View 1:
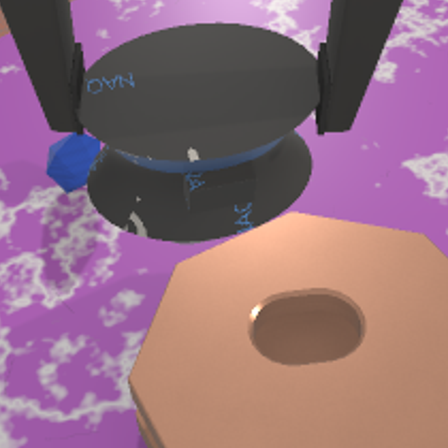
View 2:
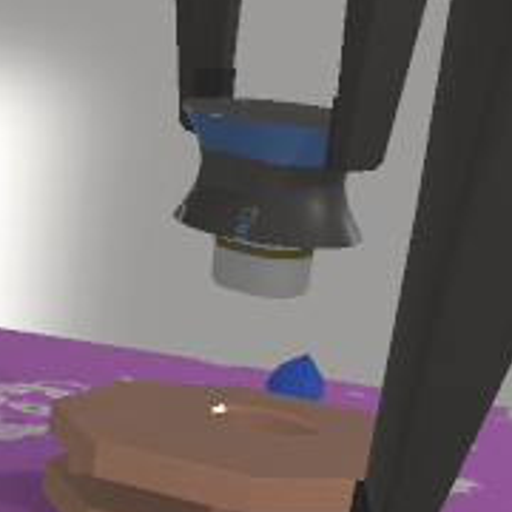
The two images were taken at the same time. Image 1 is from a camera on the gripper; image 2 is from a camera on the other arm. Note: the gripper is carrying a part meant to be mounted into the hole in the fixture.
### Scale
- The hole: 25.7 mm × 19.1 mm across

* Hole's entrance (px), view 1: [306, 325]
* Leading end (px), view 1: [200, 209]
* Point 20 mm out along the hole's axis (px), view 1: [306, 269]
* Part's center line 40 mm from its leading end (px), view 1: [200, 87]
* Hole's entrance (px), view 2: [265, 419]
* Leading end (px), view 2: [259, 285]
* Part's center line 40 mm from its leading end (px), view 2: [278, 113]
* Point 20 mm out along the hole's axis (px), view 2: [278, 333]
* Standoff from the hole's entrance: 27 mm
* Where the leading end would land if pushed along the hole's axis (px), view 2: [242, 394]
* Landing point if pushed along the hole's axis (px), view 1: [208, 286]

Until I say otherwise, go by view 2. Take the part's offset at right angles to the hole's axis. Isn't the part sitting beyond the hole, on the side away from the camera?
Yes

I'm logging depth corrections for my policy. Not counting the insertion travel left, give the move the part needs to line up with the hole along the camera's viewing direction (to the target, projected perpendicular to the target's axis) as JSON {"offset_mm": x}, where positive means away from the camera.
{"offset_mm": -26}

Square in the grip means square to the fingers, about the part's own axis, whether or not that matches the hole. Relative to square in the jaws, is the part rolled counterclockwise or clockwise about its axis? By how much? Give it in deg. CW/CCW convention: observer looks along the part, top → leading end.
Counterclockwise, 13.7°

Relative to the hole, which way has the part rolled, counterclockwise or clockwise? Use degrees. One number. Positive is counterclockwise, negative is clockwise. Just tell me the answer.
8.1

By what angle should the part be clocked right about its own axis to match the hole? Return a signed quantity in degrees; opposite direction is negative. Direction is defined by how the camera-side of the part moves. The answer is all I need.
-8.1

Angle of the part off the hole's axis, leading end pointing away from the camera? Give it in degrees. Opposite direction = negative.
8.3

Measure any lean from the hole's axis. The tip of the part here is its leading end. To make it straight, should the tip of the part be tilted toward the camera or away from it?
The tip should be tilted 8.3° toward the camera.

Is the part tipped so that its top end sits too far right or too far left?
left

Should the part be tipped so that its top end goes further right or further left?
right

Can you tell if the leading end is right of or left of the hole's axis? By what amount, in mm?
Left, 6 mm

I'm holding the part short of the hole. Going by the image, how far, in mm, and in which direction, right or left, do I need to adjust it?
6 mm, right

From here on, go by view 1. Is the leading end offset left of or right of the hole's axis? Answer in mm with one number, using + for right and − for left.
-23

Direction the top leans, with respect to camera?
Toward the camera.

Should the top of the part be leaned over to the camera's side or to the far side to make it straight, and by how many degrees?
To the far side, 7.6 degrees.
